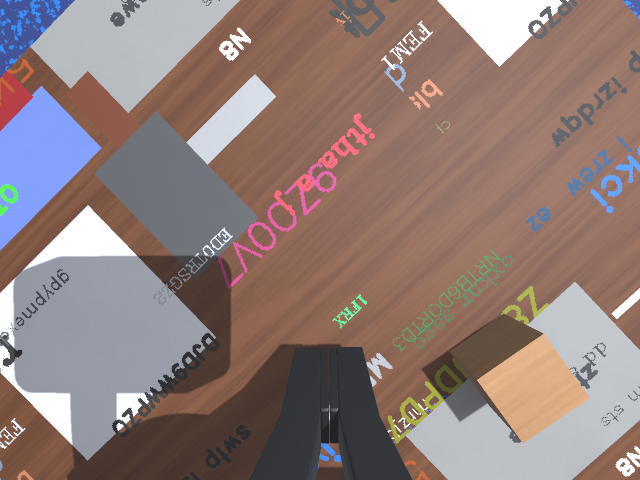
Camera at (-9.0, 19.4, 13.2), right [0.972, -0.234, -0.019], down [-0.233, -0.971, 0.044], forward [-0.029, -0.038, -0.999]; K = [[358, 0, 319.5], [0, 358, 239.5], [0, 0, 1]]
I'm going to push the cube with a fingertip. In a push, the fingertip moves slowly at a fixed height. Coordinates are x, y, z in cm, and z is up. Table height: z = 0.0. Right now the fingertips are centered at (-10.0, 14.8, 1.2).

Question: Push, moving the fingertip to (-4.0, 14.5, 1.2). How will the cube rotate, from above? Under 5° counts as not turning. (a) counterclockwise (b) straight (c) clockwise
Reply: c

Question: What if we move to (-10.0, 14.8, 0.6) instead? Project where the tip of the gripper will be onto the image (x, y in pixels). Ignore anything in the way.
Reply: (328, 355)

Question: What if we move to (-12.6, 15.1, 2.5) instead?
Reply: (244, 388)

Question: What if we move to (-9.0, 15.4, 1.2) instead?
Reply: (354, 339)

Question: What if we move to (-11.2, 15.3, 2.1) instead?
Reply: (287, 368)

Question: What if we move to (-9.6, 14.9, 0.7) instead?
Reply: (339, 352)
